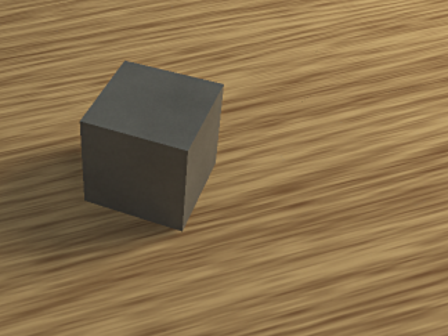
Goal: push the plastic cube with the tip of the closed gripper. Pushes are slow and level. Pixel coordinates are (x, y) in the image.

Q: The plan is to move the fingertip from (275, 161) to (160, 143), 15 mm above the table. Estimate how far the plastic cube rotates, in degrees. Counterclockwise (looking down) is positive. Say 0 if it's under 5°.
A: 52
